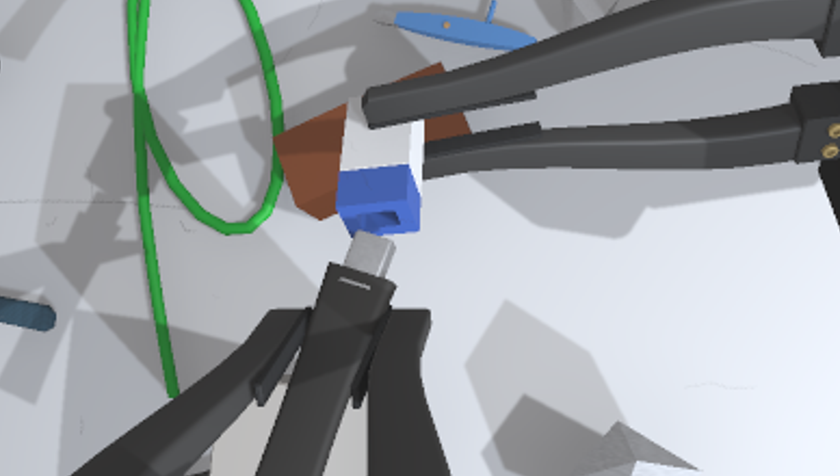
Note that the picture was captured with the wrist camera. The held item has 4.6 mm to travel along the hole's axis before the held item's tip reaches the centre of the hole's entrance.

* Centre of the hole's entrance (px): (378, 219)
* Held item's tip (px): (376, 238)
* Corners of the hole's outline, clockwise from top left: (354, 214), (394, 210), (401, 225), (361, 229)
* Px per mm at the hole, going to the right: 4.9
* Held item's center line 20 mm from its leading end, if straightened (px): (370, 327)
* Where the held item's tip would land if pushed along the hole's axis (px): (378, 219)

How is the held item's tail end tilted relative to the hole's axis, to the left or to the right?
Left

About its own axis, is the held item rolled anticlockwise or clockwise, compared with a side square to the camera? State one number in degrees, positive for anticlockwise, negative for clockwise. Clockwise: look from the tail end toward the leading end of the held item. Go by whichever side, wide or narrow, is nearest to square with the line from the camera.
+18

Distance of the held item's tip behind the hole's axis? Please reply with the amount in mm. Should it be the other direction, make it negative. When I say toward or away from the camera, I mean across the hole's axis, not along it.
0.0

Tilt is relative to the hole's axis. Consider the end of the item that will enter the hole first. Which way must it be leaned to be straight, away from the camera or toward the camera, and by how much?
Away from the camera, 17°

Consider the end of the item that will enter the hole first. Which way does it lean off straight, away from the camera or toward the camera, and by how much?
Toward the camera, 17°
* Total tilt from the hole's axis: 24 degrees
